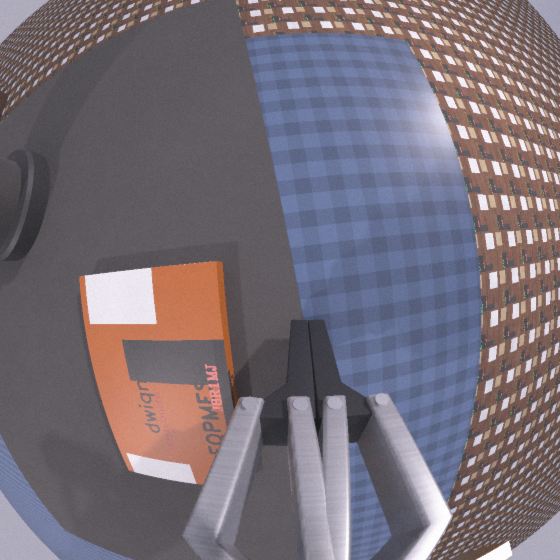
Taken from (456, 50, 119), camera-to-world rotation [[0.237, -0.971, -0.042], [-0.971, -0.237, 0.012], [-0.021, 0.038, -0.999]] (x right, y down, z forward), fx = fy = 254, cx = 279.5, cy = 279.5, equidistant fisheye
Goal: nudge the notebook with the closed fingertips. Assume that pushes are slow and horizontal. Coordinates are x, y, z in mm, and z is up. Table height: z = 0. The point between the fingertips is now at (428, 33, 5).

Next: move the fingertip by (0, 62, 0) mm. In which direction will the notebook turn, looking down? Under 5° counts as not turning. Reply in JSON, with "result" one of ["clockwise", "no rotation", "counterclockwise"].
{"result": "counterclockwise"}
